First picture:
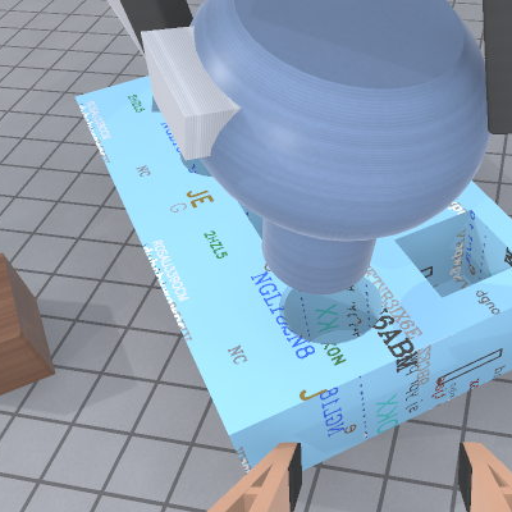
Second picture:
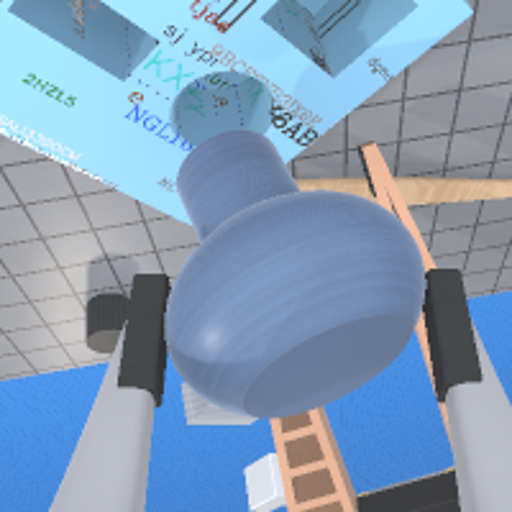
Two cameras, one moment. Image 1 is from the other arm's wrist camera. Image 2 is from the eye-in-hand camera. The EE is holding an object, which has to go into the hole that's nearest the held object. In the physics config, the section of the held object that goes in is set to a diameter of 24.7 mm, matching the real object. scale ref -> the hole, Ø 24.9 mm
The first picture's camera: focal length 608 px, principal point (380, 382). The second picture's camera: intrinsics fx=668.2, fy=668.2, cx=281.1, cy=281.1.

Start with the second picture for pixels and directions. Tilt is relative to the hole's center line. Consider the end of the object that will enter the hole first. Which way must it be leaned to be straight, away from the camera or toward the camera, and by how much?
Away from the camera, 3°
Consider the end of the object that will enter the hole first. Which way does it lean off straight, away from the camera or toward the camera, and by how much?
Toward the camera, 3°
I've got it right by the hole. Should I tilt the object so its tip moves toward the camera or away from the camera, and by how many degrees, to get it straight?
Tip away from the camera, 3°
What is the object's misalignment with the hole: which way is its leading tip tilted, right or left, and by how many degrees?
Left, 14 degrees
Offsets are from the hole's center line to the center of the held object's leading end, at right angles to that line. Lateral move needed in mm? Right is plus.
1.8 mm
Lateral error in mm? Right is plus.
-1.8 mm
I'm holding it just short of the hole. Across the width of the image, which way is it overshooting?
To the left.
